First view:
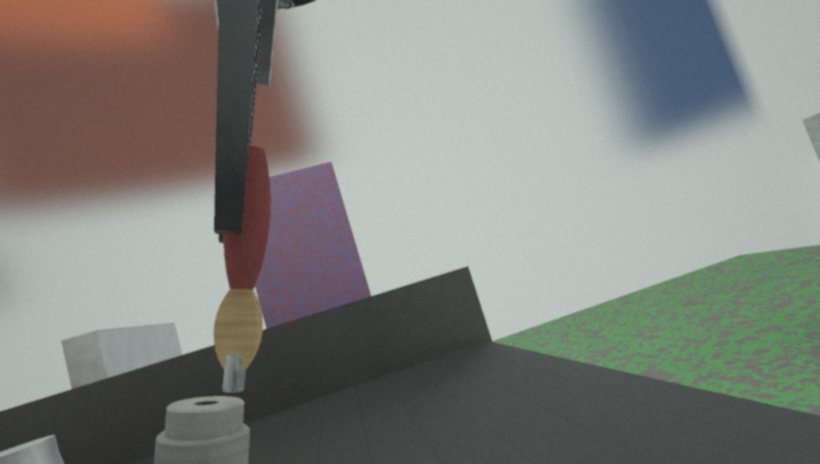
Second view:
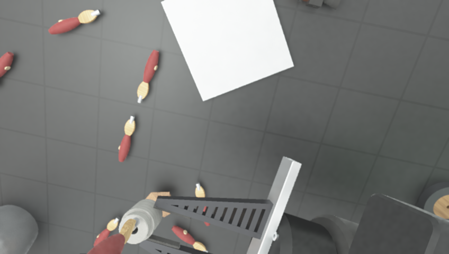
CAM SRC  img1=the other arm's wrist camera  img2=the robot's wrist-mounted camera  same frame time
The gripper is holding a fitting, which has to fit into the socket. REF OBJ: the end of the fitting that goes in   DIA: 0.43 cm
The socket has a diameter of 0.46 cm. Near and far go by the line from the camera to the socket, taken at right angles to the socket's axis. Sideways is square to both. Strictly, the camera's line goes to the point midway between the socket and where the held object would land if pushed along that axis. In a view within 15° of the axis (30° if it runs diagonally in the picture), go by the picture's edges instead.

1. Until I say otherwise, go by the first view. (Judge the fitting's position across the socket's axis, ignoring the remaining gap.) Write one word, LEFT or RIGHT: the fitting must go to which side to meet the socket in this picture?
LEFT
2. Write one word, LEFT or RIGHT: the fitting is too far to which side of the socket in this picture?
RIGHT
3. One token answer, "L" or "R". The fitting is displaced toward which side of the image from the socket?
R
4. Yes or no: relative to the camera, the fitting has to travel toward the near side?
No
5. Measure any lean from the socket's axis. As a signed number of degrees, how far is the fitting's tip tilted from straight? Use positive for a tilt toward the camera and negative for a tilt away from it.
-2°
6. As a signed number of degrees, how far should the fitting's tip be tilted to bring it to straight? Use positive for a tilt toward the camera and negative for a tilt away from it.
+2°
